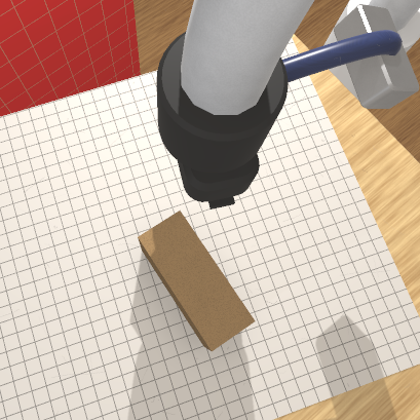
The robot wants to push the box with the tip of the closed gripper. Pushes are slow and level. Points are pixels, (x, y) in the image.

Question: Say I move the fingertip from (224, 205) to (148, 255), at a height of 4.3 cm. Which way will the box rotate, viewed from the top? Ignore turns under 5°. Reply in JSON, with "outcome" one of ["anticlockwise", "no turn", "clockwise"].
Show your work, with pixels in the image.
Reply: In the image, it goes mostly left.
The center of mass is at (192, 282).
The push's line passes above the center of mass.
Pushing left, above the center of mass, turns it counterclockwise.
Answer: {"outcome": "anticlockwise"}
